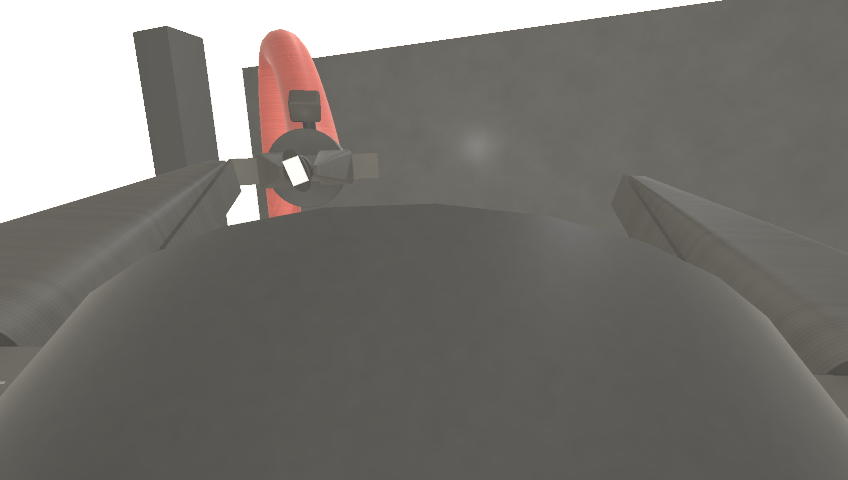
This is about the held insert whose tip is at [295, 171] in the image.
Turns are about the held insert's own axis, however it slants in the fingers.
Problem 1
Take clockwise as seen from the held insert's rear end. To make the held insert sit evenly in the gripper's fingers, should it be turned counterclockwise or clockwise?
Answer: Counterclockwise
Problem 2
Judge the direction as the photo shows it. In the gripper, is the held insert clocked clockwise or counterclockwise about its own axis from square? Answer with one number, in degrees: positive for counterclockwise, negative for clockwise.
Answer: 18
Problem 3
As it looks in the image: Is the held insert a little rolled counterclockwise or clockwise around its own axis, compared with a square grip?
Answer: Counterclockwise
